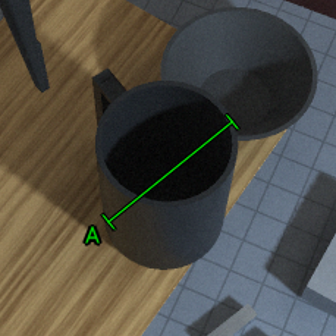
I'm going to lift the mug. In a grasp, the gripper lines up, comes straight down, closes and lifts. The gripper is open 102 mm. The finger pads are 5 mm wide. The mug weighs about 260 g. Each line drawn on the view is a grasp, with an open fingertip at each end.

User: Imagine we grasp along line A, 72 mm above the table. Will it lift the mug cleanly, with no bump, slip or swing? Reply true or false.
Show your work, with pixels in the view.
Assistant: Open fingertips: (108, 221) and (232, 121)
Way in: clear.
The fingers overlap it by 32 mm from their tips.
Width at the pads: 81 mm
Once gripped, the pads press on it head-on.
Weight: about 260 g
Center of mass: (159, 178), 11 mm horizontally from the middle of where it's gripped
The pads can hold that.
Answer: true
